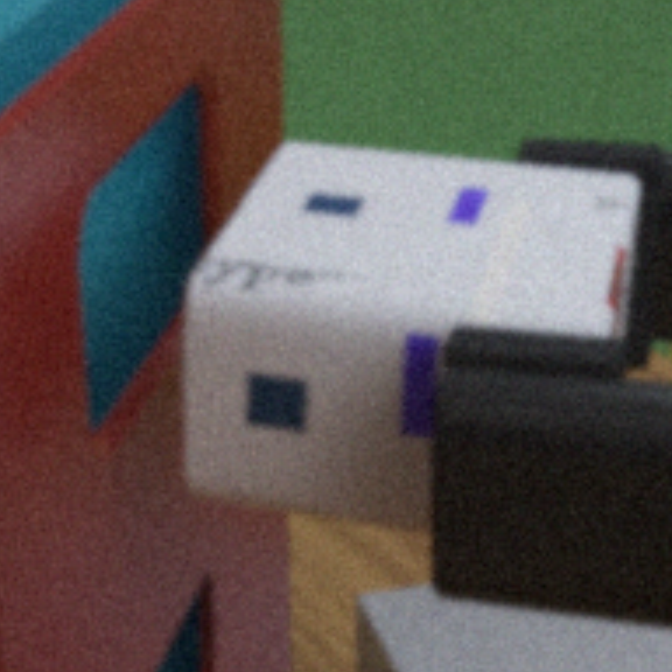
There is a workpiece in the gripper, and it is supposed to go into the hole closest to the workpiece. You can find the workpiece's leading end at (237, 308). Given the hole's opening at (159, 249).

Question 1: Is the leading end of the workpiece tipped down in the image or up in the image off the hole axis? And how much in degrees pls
2° up

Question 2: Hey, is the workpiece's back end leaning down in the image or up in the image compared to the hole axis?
down

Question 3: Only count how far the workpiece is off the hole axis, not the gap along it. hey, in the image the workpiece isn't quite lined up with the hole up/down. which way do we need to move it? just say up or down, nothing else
up

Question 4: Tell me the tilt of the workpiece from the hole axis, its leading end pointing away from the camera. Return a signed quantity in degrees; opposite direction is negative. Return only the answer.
-1
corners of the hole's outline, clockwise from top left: (213, 68), (219, 278), (98, 458), (83, 212)
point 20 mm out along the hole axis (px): (342, 265)
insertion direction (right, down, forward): [-0.94, -0.08, 0.34]
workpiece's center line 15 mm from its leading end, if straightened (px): (378, 322)
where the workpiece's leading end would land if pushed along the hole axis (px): (152, 300)
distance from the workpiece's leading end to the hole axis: 6 mm
